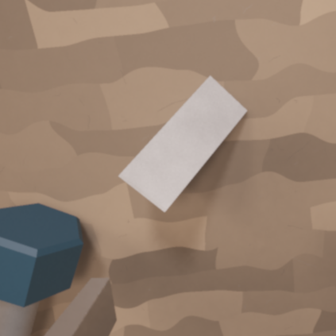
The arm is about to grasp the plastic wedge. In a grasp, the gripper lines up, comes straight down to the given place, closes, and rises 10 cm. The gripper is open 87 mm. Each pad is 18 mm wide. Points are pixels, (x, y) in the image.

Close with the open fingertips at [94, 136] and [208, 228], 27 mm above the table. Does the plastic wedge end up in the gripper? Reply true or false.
true
